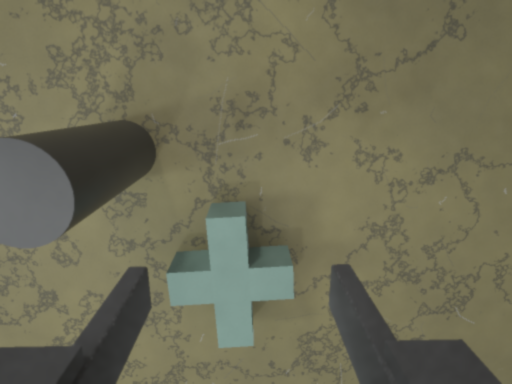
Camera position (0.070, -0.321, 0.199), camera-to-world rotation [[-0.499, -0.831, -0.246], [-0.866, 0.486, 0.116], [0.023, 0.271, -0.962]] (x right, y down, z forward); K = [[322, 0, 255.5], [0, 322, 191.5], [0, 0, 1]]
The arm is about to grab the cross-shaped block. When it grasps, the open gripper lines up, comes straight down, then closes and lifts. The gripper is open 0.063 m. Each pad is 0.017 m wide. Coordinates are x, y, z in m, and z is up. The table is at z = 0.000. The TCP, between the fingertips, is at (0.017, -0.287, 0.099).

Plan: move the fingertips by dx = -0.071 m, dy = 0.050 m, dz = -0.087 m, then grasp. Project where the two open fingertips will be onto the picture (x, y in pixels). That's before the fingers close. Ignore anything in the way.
(187, 329) and (279, 327)

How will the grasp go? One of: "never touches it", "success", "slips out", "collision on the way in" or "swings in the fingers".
success

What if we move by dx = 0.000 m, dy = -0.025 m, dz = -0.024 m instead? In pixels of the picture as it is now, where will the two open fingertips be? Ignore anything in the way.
(217, 227) and (368, 226)

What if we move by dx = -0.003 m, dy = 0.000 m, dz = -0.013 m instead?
(164, 274) and (324, 272)

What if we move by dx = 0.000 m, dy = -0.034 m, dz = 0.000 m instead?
(233, 241) and (417, 240)

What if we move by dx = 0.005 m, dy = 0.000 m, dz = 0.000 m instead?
(141, 275) and (322, 273)
